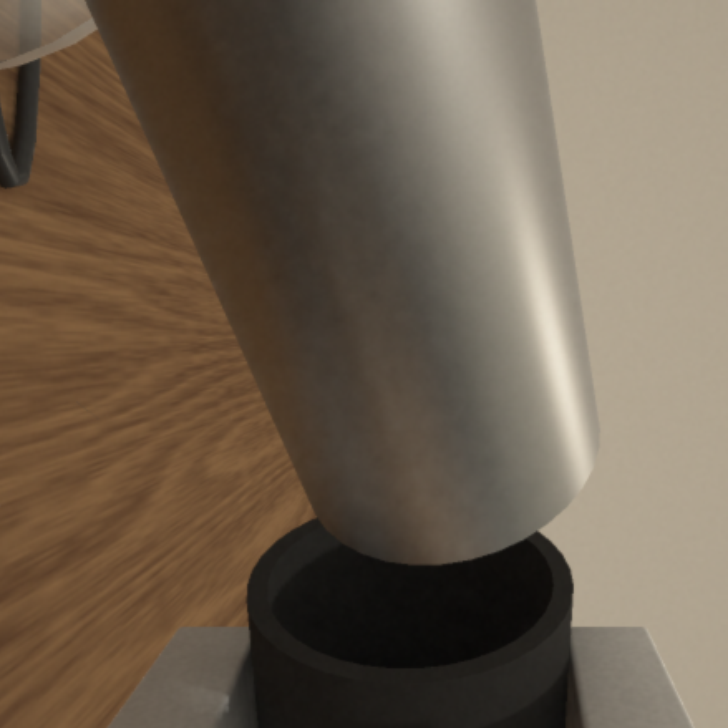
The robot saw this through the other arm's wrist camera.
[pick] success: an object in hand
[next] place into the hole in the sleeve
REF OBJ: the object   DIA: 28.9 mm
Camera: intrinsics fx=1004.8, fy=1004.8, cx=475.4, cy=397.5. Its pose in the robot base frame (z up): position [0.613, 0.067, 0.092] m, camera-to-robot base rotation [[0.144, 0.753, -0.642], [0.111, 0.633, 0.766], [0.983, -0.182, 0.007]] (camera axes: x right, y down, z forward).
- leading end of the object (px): (450, 445)
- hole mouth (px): (411, 577)
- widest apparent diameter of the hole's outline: 286 px
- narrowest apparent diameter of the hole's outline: 160 px
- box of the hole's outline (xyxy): [267, 507, 553, 668]
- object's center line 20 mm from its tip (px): (401, 278)
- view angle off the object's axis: 47 degrees
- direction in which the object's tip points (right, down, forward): [0.19, 0.73, 0.66]
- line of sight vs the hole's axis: 57 degrees
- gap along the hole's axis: 16 mm
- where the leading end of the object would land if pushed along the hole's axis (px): (450, 584)
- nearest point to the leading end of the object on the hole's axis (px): (409, 439)

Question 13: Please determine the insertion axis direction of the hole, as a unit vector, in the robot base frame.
[0.44, 0.88, -0.18]

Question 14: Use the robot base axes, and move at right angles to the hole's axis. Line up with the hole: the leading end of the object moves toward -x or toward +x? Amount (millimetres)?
-x, 2 mm

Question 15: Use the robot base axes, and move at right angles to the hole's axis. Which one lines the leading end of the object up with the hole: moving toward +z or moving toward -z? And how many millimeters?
-z, 4 mm

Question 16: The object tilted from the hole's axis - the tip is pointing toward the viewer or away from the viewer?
away

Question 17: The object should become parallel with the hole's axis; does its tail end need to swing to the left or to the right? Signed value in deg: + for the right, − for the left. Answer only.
12

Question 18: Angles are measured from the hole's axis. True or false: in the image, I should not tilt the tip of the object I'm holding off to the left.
False

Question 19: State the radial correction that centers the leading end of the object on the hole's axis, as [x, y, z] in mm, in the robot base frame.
[-1.6, 0.0, -3.9]

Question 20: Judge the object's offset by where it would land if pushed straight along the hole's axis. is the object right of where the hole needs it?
yes

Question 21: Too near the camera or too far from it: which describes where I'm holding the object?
Too near the camera.

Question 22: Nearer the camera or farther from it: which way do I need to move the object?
Farther from it.
